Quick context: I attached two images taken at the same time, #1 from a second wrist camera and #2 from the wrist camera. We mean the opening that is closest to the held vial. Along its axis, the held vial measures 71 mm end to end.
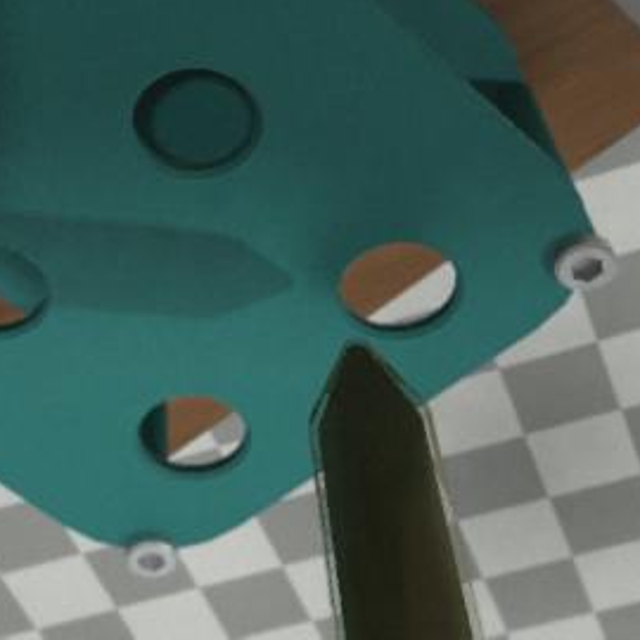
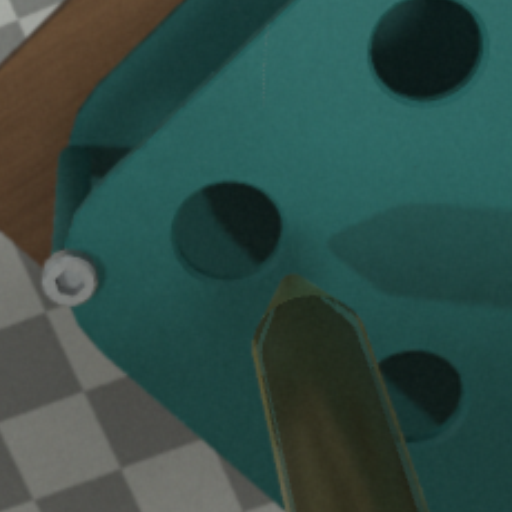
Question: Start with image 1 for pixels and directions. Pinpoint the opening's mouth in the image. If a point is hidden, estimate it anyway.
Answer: (399, 292)
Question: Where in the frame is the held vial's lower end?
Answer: (356, 349)
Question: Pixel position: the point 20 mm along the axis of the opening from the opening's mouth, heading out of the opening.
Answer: (432, 427)
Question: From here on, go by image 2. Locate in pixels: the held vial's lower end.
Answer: (293, 285)
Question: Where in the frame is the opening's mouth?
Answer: (229, 234)
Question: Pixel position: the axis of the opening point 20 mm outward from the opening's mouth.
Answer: (247, 326)
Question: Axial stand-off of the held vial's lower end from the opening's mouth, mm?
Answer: 10.1 mm
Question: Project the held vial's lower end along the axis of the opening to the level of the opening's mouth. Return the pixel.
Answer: (281, 241)
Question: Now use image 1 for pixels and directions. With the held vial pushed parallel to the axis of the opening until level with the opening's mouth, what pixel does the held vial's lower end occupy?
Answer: (344, 285)
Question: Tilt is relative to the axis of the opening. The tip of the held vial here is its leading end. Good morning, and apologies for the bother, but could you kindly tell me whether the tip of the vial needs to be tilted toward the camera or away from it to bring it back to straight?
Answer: Toward
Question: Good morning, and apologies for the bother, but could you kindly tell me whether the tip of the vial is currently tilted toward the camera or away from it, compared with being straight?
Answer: Away
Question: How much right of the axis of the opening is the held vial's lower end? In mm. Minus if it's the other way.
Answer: -6.0
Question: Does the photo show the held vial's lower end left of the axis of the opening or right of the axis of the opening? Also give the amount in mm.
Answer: 6.0 mm left
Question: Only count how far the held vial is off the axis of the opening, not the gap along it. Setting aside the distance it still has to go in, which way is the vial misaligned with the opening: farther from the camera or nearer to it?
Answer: Nearer
